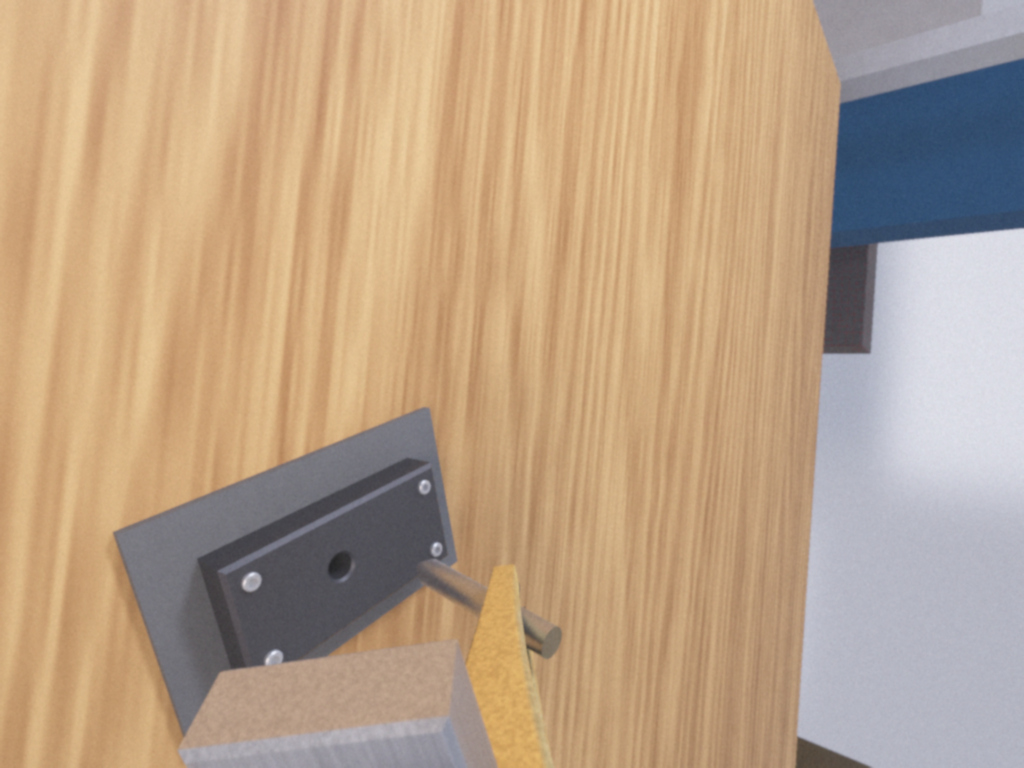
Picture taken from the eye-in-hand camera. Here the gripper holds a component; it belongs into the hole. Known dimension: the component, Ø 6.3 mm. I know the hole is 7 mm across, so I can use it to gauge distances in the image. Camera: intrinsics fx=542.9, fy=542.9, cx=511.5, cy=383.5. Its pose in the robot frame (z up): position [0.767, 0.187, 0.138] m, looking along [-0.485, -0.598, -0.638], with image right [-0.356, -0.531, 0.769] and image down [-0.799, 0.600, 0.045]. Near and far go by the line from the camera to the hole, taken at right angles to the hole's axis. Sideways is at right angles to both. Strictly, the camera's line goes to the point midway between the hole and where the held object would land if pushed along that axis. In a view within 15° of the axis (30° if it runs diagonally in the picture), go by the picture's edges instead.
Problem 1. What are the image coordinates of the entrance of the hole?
(341, 566)
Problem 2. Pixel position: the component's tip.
(419, 566)
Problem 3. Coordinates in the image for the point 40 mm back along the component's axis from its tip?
(548, 640)
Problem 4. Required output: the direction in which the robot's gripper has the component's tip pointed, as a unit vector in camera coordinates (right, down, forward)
[-0.74, -0.14, 0.66]
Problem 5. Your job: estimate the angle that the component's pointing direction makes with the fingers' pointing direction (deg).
49°
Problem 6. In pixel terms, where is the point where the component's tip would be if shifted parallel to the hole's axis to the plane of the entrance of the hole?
(363, 543)
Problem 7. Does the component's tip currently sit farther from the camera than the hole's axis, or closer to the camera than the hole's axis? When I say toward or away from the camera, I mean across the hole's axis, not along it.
Farther
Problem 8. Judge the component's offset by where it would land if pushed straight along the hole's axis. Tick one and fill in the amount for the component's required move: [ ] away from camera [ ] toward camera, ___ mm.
Toward camera, 3.2 mm
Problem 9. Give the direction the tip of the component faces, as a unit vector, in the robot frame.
[0.06, -0.09, -0.99]
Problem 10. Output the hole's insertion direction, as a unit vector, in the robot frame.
[0.00, 0.00, -1.00]
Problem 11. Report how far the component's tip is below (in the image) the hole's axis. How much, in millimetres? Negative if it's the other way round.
-7.2
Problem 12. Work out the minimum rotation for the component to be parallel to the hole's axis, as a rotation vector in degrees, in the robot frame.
[5, 3, 0]
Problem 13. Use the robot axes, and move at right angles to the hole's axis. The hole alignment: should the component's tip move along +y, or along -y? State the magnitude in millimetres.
+y, 7.9 mm
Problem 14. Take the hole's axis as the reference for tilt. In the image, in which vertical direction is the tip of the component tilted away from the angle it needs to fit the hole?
Up
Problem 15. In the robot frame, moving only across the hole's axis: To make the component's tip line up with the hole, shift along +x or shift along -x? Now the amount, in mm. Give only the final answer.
+x, 0.3 mm
